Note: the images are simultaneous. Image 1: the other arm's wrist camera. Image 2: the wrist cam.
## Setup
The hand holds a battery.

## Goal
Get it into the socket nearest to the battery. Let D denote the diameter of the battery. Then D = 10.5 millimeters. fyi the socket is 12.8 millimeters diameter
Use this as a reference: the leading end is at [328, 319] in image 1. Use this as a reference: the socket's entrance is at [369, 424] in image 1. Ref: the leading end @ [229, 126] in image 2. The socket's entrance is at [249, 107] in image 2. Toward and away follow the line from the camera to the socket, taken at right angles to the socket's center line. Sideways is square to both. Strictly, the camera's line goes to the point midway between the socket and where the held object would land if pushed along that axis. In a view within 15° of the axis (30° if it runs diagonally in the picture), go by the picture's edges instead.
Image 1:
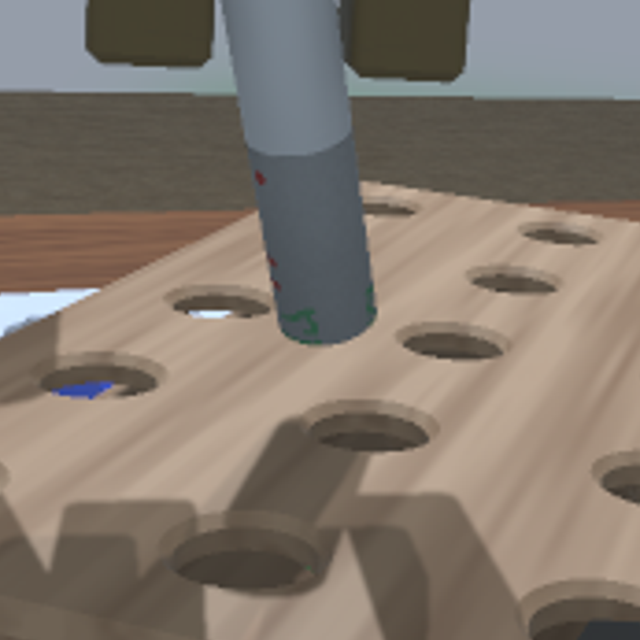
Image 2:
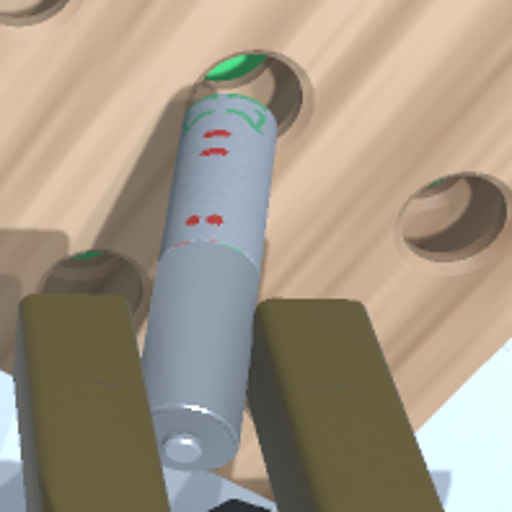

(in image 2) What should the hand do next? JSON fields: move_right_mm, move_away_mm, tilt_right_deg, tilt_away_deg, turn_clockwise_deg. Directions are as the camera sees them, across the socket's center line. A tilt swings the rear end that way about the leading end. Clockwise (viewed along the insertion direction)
{"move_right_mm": 2.7, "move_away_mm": 5.1, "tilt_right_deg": 18, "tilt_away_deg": -8, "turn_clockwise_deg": 0}
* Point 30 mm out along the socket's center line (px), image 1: [389, 149]
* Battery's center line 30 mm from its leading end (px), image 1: [287, 61]
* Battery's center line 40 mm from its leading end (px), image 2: [188, 408]
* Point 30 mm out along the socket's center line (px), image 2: [299, 250]
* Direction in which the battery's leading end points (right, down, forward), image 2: [0.23, -0.75, 0.62]
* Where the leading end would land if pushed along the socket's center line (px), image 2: [214, 80]
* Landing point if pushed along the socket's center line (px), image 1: [322, 412]
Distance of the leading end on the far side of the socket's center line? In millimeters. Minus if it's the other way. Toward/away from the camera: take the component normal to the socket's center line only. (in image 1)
3
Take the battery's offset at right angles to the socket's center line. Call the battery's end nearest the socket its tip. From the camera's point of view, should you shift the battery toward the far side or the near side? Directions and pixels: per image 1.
The near side
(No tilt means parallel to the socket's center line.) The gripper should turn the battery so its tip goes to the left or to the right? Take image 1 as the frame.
So the tip goes to the left.
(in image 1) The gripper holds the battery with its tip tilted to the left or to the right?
The tip is tilted to the right.
